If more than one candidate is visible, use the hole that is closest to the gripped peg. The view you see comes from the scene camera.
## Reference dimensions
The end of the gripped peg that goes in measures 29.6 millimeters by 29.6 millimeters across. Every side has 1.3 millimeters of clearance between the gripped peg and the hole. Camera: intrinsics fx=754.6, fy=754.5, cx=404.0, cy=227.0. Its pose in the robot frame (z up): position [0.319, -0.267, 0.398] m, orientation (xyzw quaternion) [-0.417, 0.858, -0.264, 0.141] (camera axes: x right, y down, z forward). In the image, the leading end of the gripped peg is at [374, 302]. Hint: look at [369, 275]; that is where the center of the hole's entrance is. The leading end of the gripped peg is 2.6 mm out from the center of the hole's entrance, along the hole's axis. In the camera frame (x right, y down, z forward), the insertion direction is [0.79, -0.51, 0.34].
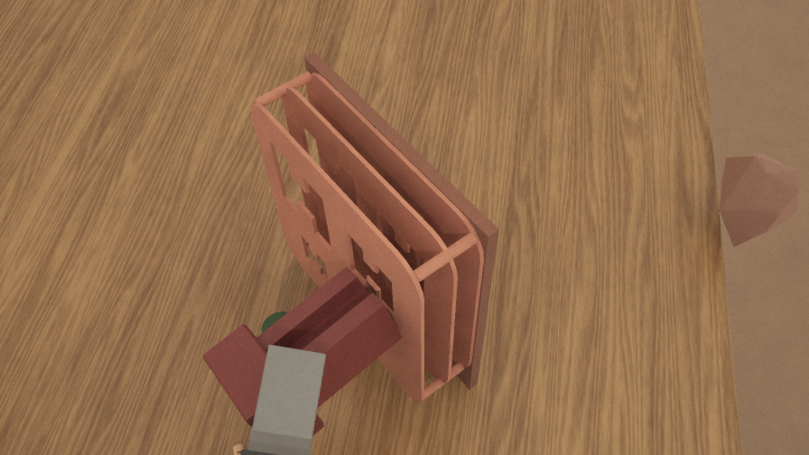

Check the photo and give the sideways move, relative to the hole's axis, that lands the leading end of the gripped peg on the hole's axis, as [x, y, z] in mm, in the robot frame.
[5.9, 0.0, 12.8]
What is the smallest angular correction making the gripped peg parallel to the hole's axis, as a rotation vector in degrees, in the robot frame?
[9, 0, -1]
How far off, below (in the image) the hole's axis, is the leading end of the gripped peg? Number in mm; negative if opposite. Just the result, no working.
11.1
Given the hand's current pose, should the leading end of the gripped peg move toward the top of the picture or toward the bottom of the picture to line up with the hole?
up
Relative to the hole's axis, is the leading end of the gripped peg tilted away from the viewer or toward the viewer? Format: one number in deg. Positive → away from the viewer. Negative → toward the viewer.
-7
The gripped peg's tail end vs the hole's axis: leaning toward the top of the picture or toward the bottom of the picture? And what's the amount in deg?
down, 5 degrees
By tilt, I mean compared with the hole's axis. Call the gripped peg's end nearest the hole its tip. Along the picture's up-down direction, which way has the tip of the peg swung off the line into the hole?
Upward
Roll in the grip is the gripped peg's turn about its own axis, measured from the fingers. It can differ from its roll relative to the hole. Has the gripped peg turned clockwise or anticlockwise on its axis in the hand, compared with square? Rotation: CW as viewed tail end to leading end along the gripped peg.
anticlockwise
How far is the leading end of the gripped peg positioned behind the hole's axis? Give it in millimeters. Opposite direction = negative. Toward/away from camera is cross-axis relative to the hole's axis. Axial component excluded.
8.7
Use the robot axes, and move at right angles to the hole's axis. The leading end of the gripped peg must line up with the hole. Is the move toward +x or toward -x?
+x
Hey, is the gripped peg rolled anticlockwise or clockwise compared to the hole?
anticlockwise
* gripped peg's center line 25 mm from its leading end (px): [331, 336]
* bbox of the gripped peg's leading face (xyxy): [349, 270, 400, 334]
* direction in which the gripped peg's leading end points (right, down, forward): [0.77, -0.61, 0.22]
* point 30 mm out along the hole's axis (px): [314, 312]
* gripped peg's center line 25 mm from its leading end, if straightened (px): [329, 332]
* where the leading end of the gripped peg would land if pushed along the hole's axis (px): [379, 299]
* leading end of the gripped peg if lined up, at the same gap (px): [365, 279]
